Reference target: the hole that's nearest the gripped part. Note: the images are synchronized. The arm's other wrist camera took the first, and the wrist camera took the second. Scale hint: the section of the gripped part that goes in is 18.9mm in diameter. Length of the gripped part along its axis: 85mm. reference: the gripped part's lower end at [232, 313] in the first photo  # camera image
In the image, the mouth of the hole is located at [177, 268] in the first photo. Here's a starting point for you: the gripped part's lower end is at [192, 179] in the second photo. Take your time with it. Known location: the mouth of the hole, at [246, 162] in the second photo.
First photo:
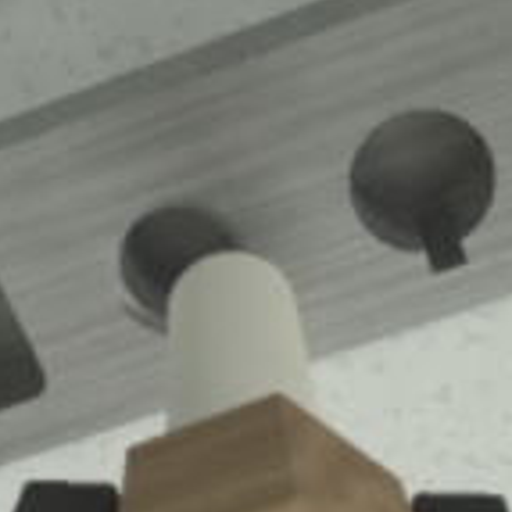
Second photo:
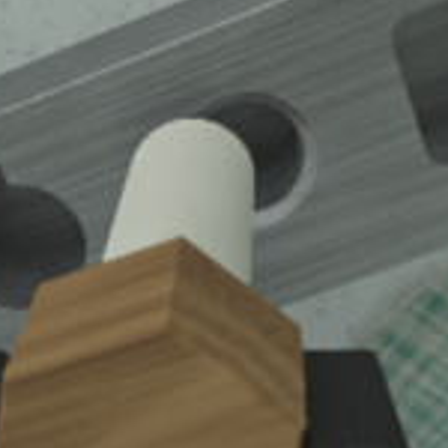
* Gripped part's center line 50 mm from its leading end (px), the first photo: [247, 472]
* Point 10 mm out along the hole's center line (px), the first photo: [172, 291]
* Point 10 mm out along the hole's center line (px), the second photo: [251, 182]
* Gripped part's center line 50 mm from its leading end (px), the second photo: [168, 320]
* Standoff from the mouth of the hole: 13.7 mm
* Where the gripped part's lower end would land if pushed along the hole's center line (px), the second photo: [189, 151]
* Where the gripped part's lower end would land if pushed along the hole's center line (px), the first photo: [236, 281]
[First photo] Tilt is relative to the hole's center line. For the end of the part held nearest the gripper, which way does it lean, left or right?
right
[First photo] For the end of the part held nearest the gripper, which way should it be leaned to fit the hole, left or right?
left
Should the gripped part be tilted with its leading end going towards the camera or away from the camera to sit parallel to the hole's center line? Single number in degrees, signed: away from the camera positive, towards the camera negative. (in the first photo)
-1.4
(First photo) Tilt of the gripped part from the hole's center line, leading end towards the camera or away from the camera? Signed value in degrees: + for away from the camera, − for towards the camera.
1.4
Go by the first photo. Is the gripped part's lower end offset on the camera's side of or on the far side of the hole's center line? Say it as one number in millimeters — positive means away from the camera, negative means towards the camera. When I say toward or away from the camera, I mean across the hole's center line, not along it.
0.0
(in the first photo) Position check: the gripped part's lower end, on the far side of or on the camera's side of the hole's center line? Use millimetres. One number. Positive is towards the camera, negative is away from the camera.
0.0
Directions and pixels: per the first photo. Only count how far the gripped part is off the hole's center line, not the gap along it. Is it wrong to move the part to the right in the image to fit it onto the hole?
Yes
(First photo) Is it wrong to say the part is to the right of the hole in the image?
No
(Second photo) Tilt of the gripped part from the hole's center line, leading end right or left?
Right
